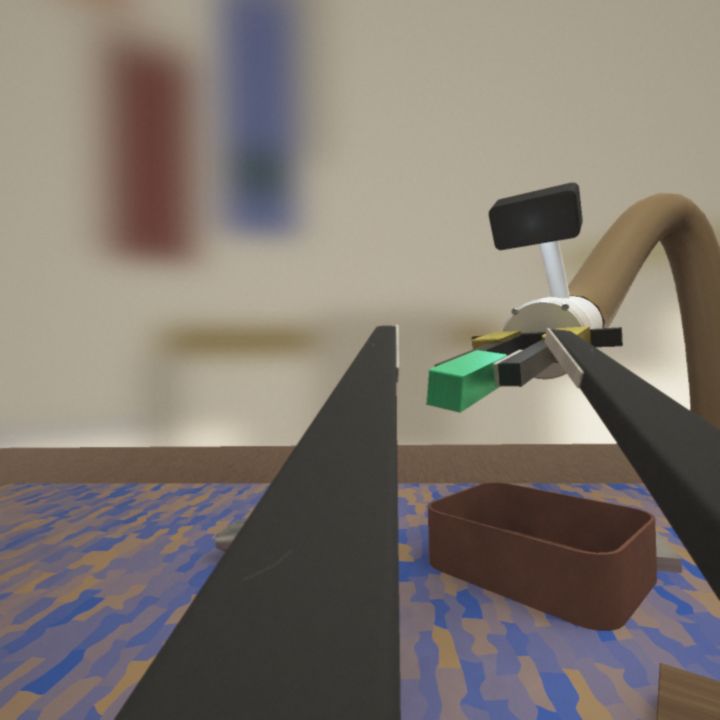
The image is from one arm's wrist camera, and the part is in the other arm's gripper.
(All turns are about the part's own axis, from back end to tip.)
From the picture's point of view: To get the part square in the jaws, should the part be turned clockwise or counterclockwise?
Counterclockwise
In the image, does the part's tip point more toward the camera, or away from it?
Toward
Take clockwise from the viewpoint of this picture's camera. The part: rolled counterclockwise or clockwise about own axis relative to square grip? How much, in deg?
Clockwise, 10.9°
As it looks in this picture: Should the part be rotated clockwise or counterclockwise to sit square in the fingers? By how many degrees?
Counterclockwise, 10.9°
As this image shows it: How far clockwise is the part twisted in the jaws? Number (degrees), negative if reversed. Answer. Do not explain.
10.9
